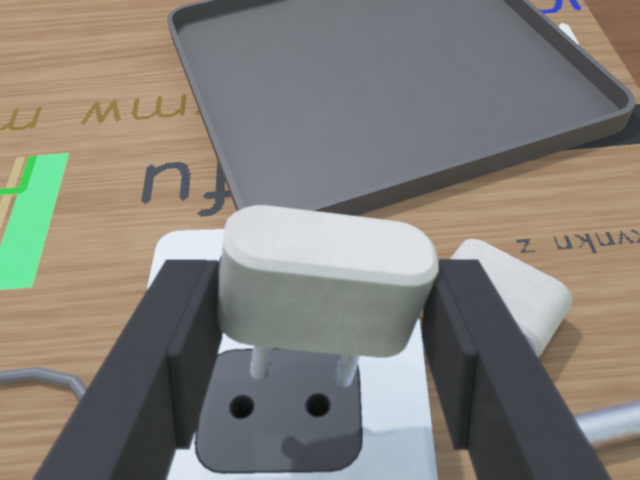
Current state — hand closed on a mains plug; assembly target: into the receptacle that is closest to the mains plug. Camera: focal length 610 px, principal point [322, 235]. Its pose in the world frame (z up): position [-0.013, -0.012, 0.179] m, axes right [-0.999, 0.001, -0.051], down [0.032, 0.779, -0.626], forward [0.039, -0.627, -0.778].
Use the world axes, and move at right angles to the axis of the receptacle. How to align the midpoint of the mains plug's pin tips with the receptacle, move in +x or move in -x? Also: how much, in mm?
6.5 mm +x
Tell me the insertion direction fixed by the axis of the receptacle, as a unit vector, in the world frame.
[0.00, 0.00, -1.00]
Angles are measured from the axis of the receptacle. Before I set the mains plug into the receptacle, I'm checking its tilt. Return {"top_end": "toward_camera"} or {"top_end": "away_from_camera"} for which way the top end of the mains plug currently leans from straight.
{"top_end": "away_from_camera"}
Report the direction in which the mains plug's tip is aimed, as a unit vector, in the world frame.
[0.21, 0.17, -0.96]
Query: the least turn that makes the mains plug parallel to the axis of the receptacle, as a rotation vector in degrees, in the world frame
[-10, 12, 0]
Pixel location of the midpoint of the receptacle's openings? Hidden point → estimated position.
[279, 406]
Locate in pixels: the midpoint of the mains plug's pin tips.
[301, 376]
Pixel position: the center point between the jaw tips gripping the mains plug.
[322, 299]
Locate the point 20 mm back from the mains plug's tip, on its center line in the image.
[314, 319]
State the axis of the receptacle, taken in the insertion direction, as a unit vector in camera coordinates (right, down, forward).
[0.05, 0.63, 0.78]
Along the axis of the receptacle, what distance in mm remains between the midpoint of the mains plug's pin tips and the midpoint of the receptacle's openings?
15.8 mm
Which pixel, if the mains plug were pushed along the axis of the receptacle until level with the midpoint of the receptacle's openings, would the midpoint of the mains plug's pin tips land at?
[306, 405]
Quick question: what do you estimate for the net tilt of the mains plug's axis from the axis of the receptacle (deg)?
16
